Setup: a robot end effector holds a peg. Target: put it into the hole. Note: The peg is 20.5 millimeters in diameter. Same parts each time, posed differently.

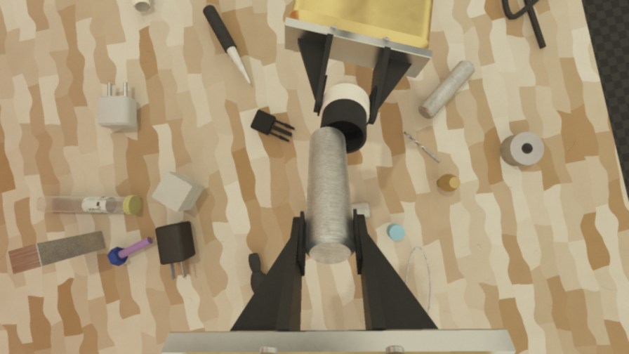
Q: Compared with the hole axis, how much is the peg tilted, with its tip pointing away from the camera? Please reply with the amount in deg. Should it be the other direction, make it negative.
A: +6

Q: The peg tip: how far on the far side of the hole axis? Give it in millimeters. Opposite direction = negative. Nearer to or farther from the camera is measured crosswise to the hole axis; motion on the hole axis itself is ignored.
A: +1.7

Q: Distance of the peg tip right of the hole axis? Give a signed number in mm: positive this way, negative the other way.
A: -8.6
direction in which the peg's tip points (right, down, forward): [0.02, -0.71, 0.71]

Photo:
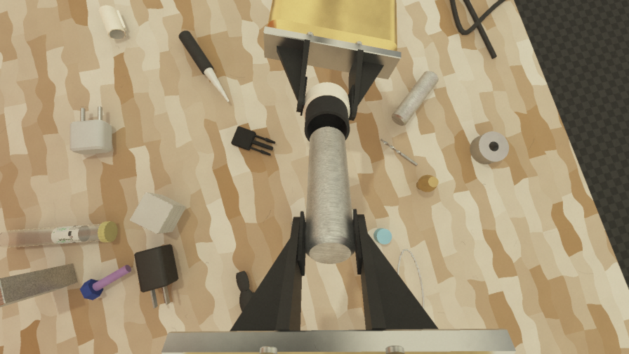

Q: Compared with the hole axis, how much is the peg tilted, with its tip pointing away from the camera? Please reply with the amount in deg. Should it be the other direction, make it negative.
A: 0

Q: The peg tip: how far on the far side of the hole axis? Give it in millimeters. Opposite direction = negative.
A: 0.0

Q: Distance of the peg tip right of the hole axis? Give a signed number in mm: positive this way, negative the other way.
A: 0.0
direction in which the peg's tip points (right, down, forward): [0.02, -0.71, 0.71]

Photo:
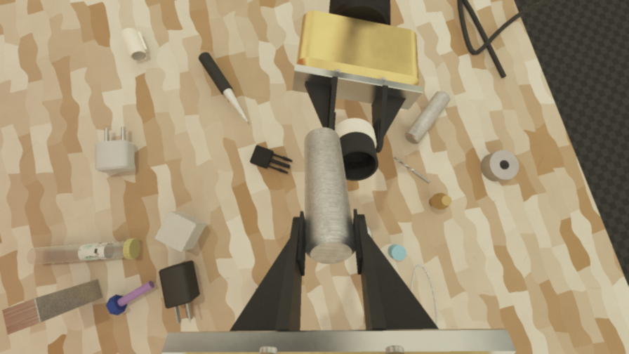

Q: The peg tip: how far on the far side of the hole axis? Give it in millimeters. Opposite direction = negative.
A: -24.2

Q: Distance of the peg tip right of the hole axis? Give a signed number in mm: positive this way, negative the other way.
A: -19.8
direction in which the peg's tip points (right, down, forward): [-0.03, -0.70, 0.71]

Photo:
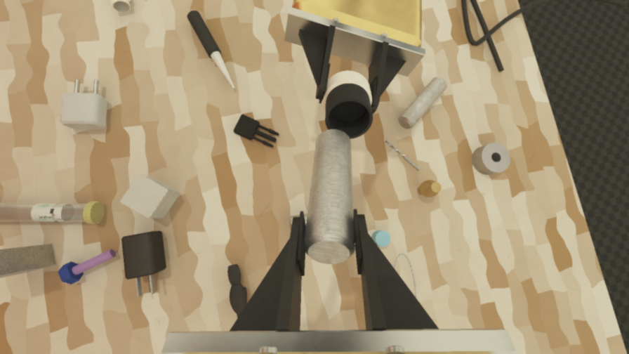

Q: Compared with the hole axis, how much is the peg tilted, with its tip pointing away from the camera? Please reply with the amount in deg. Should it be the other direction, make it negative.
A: +1

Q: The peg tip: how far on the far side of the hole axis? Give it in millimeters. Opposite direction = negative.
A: +9.4

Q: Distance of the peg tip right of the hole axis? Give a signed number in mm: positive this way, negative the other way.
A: -9.5
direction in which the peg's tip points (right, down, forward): [0.07, -0.68, 0.73]

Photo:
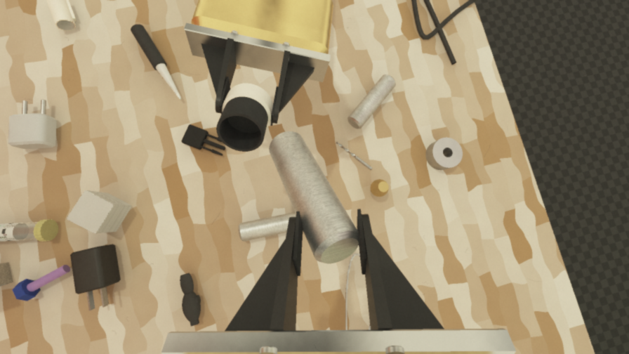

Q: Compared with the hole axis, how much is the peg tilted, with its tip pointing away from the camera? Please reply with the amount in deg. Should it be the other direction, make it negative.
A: +8

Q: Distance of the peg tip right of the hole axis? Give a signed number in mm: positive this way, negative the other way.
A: +26.2
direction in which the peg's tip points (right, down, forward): [-0.36, -0.65, 0.66]

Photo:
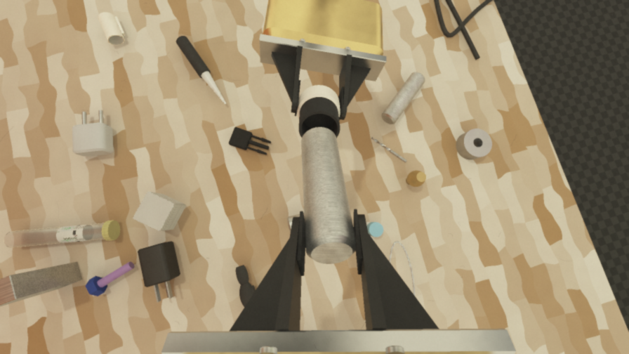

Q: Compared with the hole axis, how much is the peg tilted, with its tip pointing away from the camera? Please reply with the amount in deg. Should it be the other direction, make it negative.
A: 0

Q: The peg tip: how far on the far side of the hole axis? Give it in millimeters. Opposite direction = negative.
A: -8.7

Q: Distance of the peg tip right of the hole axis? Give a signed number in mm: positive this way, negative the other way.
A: -0.6
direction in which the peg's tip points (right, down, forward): [-0.06, -0.70, 0.71]

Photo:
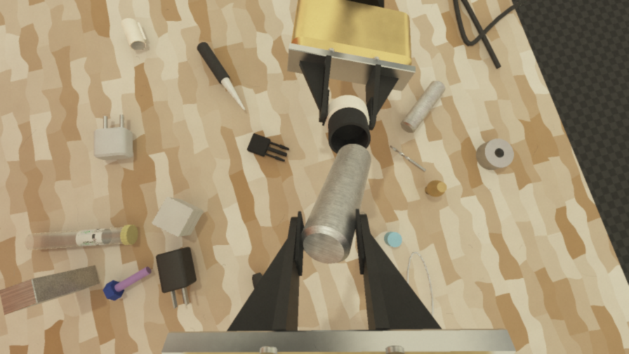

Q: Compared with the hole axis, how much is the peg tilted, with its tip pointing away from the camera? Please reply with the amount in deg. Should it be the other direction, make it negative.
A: +13

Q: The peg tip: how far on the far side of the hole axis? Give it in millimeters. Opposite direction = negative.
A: -1.1

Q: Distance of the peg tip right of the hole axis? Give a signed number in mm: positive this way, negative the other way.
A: +1.7
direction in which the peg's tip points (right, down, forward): [0.28, -0.53, 0.80]

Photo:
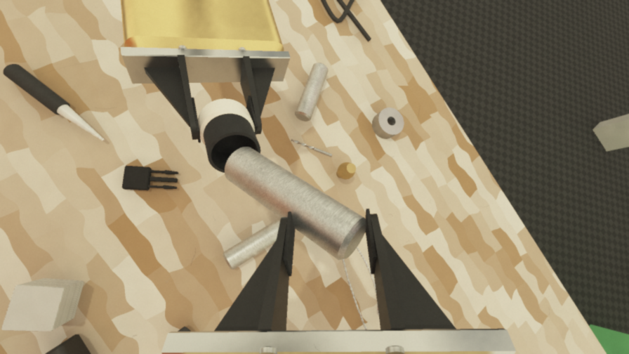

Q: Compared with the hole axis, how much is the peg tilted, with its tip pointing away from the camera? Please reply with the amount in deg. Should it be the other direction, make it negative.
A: -2

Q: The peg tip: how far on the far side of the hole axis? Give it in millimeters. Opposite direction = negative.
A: +2.9

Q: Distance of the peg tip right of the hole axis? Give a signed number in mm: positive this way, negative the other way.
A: +0.2
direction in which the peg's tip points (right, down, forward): [-0.77, -0.46, 0.44]
